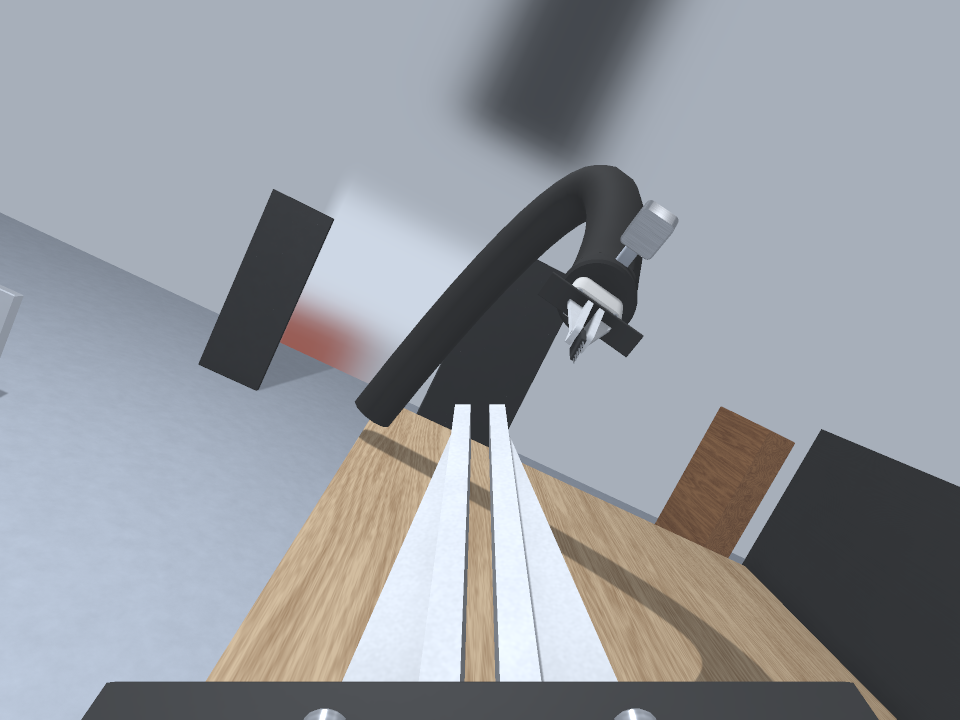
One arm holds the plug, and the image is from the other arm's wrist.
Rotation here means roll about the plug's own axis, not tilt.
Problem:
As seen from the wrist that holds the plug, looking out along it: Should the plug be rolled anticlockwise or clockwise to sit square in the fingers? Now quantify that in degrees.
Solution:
anticlockwise, 8°
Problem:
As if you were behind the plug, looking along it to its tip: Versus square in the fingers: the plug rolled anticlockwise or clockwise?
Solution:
clockwise
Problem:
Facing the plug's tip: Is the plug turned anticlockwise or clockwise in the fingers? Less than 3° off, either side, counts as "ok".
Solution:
anticlockwise
